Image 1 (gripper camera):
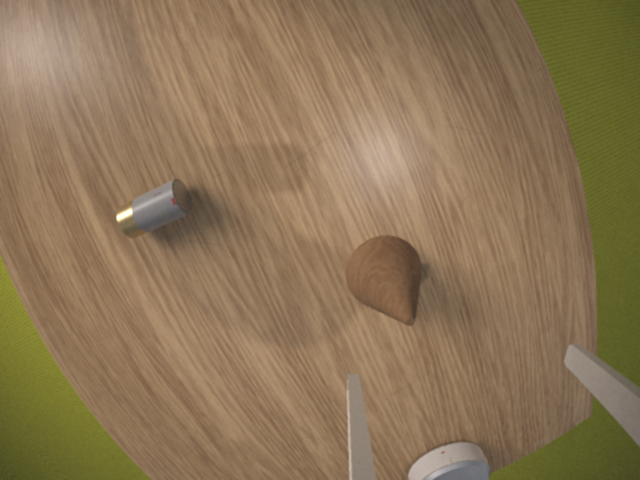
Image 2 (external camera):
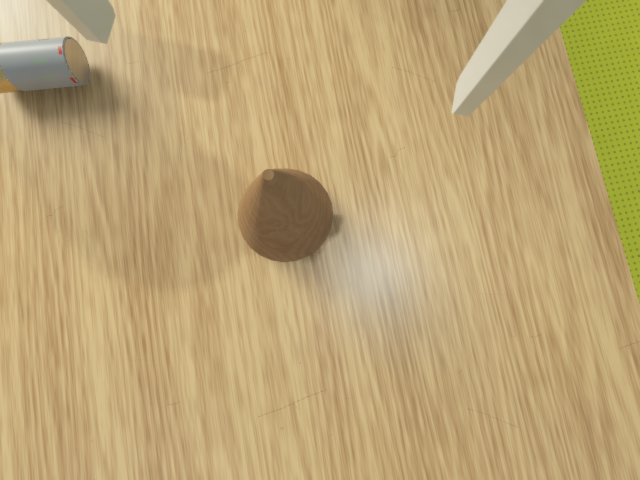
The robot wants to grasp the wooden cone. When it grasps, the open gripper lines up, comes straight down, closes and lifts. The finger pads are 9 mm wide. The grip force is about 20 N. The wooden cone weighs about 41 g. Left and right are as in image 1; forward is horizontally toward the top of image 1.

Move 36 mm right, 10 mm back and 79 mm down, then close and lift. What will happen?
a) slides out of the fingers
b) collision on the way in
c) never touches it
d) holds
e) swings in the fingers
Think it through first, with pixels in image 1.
Open fingertips: (406, 307) and (529, 297)
Their height above the table: 57 mm
Way in: a finger hits the wooden cone at (412, 318).
Answer: b

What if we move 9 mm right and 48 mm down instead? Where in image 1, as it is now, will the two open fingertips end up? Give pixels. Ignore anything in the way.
(367, 316) and (524, 304)

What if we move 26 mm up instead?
(366, 440) and (605, 389)

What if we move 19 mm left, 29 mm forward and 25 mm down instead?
(301, 273) and (512, 264)

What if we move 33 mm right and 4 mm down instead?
(449, 369) and (610, 337)

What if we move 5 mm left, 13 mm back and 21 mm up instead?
(345, 455) and (576, 411)

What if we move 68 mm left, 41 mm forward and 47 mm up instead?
(29, 327) and (500, 336)

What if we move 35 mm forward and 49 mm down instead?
(349, 241) and (520, 237)
